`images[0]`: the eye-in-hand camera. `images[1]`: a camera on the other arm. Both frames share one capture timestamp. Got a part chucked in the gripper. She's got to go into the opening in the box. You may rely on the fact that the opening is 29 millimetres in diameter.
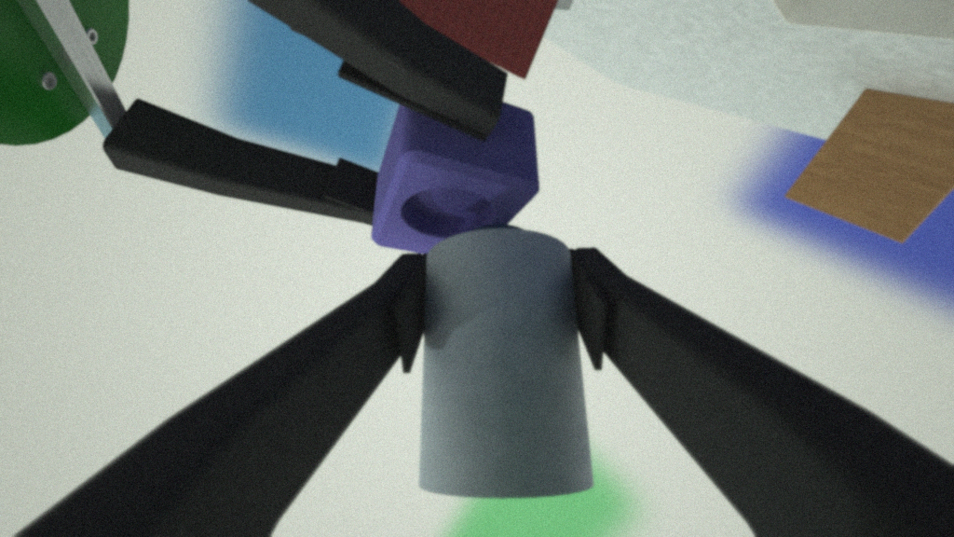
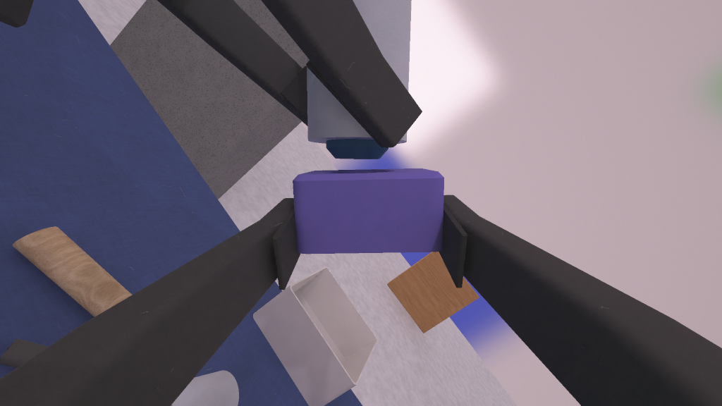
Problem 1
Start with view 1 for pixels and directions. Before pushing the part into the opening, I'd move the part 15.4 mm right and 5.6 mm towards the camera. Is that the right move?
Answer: No. That move goes the wrong way. Swing the part's rear end 2 degrees towards the camera, pivoting on its tip. Move the part 15.4 mm left and 5.6 mm towards the camera. Then push it straight in.
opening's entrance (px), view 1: (448, 216)
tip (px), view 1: (497, 238)
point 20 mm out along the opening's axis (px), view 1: (447, 274)
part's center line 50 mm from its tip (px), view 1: (502, 401)
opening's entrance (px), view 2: (358, 171)
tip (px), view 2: (357, 158)
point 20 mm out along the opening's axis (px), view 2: (356, 121)
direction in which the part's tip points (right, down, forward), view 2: [-0.01, 0.99, 0.15]
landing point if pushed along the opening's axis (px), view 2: (357, 169)
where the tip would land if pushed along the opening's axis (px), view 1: (496, 225)

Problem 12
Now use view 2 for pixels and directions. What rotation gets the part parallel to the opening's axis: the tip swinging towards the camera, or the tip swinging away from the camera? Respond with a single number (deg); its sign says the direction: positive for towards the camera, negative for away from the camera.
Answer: -1

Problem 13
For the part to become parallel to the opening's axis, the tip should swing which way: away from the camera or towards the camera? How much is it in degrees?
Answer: away, 1 degree
